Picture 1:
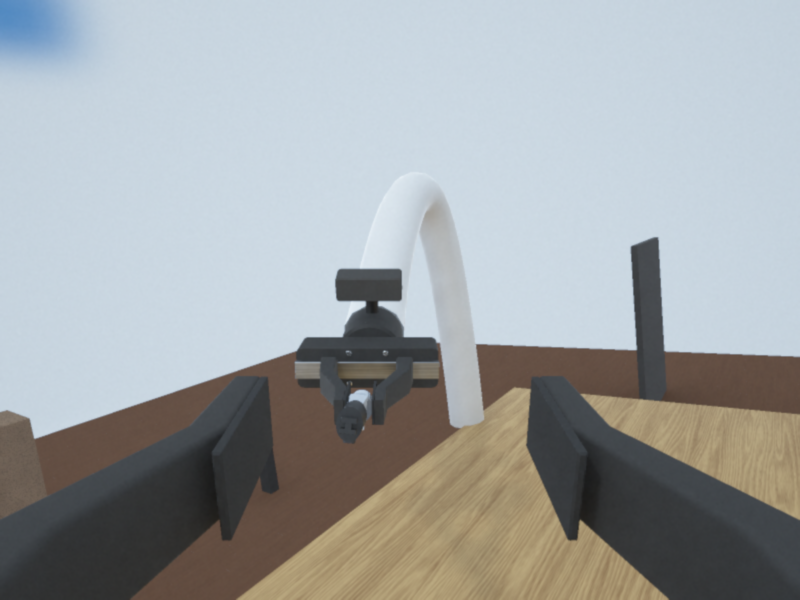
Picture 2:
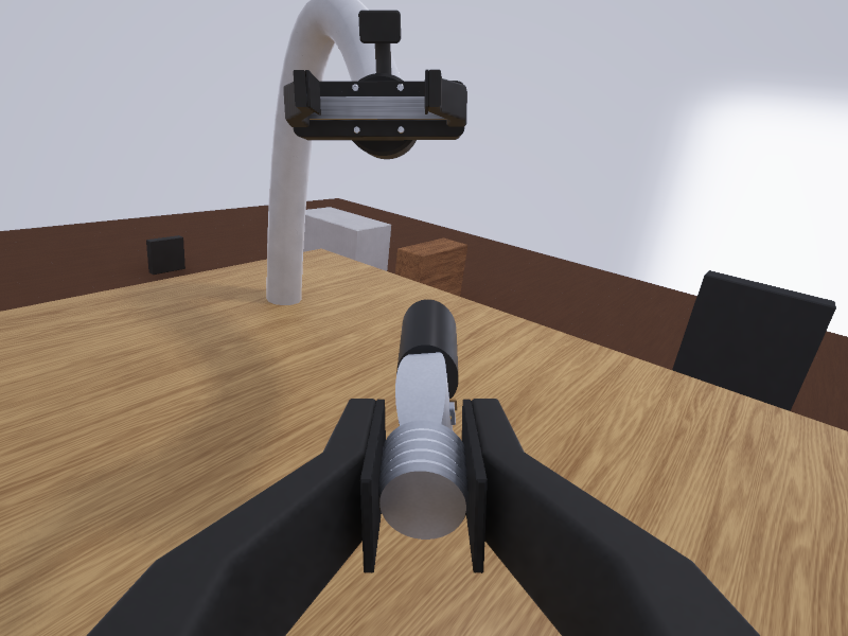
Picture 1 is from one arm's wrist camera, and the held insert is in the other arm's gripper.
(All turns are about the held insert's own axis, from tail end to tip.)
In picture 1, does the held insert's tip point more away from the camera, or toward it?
toward
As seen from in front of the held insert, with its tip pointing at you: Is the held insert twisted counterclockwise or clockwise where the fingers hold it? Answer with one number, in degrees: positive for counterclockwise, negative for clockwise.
-6
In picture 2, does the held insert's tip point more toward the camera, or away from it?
away
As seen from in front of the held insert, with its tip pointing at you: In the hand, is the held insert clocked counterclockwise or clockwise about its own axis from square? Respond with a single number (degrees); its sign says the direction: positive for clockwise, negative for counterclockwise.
+6
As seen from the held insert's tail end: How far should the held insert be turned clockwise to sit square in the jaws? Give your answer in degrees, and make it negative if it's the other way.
+6
